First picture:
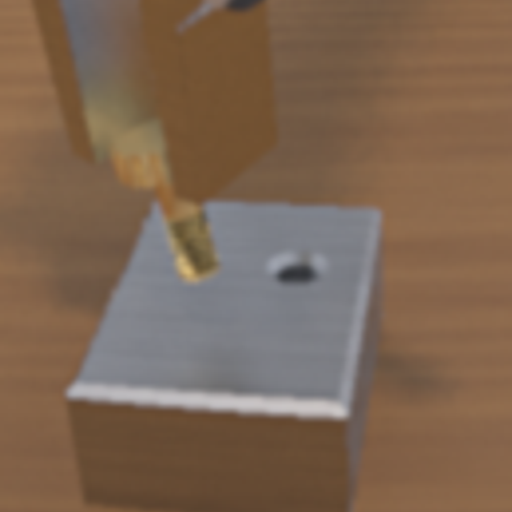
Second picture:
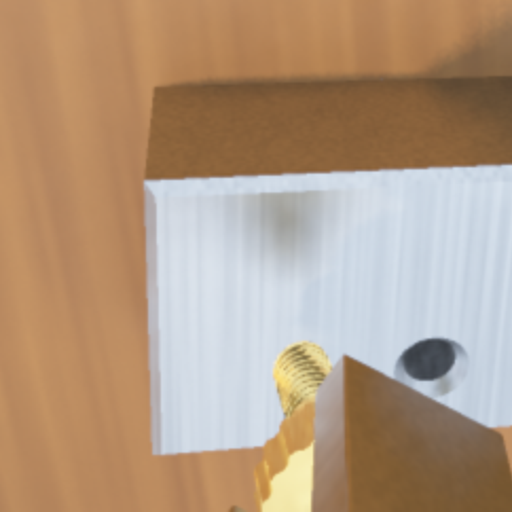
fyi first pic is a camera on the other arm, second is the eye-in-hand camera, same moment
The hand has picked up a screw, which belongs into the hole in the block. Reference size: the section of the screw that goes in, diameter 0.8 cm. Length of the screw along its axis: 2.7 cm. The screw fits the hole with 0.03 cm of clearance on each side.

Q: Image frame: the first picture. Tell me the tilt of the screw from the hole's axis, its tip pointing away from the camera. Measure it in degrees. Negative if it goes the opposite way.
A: -8
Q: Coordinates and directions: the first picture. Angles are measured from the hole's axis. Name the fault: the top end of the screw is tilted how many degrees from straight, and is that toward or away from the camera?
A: 8 degrees away from the camera
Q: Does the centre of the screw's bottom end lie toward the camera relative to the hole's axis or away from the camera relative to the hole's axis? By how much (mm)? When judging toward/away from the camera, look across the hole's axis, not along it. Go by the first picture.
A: Toward, 19 mm
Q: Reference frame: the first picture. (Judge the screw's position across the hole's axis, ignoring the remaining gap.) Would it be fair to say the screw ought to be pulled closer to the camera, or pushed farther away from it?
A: pushed
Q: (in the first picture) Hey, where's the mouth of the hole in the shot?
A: (297, 267)
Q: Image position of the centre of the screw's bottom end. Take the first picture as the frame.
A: (200, 271)
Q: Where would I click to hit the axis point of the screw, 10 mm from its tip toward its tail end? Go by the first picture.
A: (186, 222)
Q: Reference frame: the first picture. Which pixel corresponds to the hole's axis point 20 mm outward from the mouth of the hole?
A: (293, 179)
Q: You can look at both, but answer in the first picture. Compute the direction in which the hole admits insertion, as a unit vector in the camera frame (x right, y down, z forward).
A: [0.02, 0.92, 0.39]
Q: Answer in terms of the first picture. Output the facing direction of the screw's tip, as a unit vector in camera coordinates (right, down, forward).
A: [0.21, 0.94, 0.26]
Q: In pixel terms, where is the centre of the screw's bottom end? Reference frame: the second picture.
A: (300, 366)
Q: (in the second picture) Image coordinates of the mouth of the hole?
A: (431, 368)
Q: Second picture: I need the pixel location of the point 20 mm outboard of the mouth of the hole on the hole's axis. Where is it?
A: (462, 478)
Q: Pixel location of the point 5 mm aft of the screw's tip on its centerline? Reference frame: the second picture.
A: (307, 388)
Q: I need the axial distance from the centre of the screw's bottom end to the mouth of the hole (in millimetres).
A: 12 mm
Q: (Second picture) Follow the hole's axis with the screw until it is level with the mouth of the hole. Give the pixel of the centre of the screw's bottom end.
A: (293, 303)
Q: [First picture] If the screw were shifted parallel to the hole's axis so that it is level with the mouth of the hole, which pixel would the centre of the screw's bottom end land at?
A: (204, 327)
